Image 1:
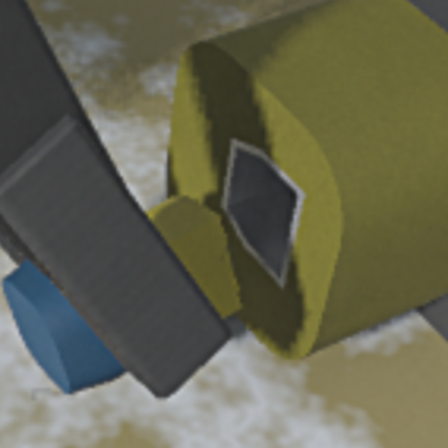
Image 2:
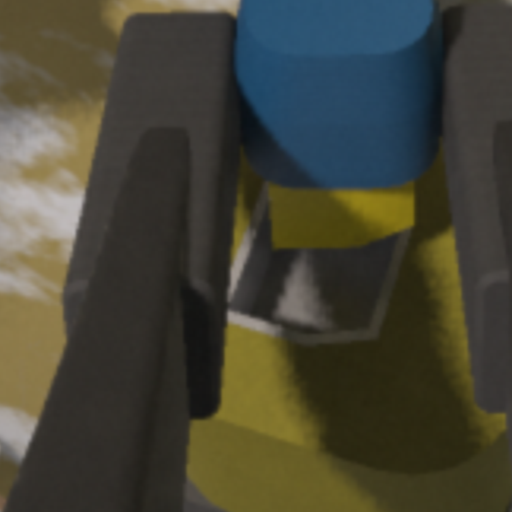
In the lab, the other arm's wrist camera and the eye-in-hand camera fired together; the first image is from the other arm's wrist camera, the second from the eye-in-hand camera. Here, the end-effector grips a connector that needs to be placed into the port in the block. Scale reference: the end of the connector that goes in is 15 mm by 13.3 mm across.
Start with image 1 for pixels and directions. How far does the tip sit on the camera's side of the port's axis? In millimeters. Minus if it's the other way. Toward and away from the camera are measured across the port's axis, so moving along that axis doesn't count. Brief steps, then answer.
Image 1: tip at (206, 244), port at (259, 206)
Image 2: tip at (342, 182), port at (319, 257)
Let g be the gap along the axis, d the offset away from image 1's camera, and s the offset downward in image 1
s ≈ 2.2 mm
In image 1 it looks 8.6 mm out along the axis: 0.87 g + 0.5 d = 8.6
In image 2 it looks 3.1 mm across the axis (right is positive): 0.9 d - 0.43 s = 3.1
Solving: g = 7.3 mm, d = 4.5 mm
=> -4.5

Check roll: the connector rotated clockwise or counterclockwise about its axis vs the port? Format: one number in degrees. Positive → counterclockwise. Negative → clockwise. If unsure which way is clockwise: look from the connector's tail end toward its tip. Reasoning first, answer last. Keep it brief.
Across its tip, its midline runs from (194, 198) to (217, 288)
Matched to the port, that would run from (204, 207) to (207, 279)
So it's rolled about 19° counterclockwise
=> +19

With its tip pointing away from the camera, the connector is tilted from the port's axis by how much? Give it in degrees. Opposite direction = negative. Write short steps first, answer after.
Tip at (206, 244)
20 mm back along its center line: (82, 311)
If it were straight, that would be at (79, 294)
The difference has a component of 5.6 px away from the camera
At about 2.67 px/mm, that's 5.6 / 2.67 = 2.1 mm
Its tail end leans asin(2.1 / 20) = 6° that way, so its tip points toward the camera
=> -6

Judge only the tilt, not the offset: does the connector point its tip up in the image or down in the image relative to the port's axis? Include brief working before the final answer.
Tip at (206, 244)
20 mm back along its center line: (82, 311)
If it were straight, that would be at (79, 294)
The difference has a component of 17.4 px down in the image
At about 7.53 px/mm, that's 17.4 / 7.53 = 2.3 mm
Its tail end leans asin(2.3 / 20) = 7° that way, so its tip points up in the image
=> up
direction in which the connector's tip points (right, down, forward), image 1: [0.85, -0.47, 0.24]
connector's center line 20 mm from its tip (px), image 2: (339, 44)
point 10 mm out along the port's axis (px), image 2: (313, 210)
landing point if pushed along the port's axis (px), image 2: (345, 217)
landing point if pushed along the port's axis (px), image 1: (250, 227)

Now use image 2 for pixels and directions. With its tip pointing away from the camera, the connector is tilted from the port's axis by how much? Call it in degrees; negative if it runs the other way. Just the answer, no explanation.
-9

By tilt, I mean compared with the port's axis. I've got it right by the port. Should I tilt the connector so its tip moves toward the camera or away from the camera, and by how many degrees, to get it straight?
Tip away from the camera, 9°

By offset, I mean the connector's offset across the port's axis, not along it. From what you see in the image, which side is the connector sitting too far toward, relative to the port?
The right
